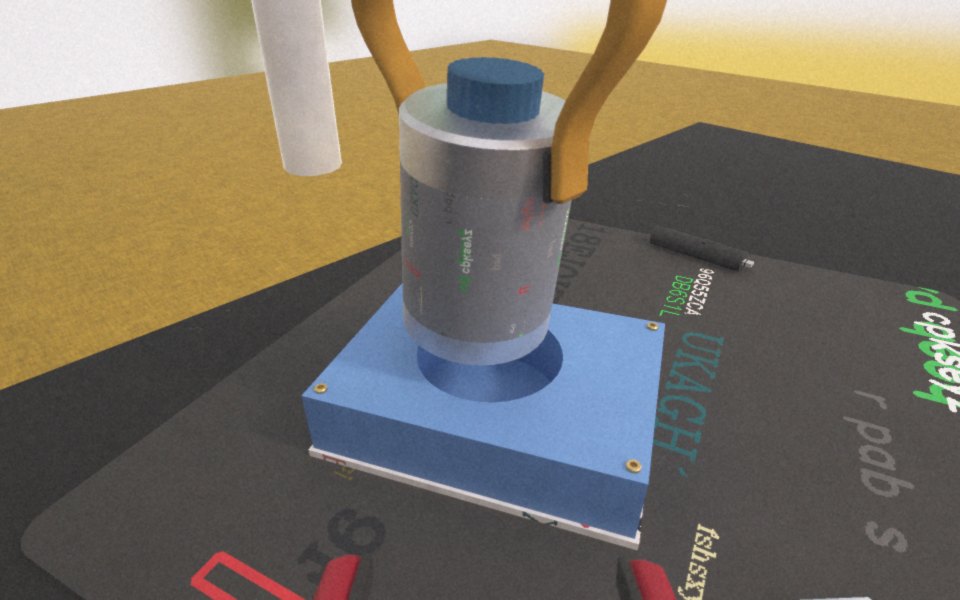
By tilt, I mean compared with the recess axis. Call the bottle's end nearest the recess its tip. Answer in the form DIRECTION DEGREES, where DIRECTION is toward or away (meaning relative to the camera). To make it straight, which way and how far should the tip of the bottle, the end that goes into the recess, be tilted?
toward 4
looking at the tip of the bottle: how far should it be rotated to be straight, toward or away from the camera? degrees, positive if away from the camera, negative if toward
-4°
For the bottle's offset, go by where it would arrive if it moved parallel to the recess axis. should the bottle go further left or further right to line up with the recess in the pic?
further right
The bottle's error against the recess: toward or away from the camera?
Away
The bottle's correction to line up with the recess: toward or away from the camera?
Toward
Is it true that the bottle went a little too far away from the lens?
Yes
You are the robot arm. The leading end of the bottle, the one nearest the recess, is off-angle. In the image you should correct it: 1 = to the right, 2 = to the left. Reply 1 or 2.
1
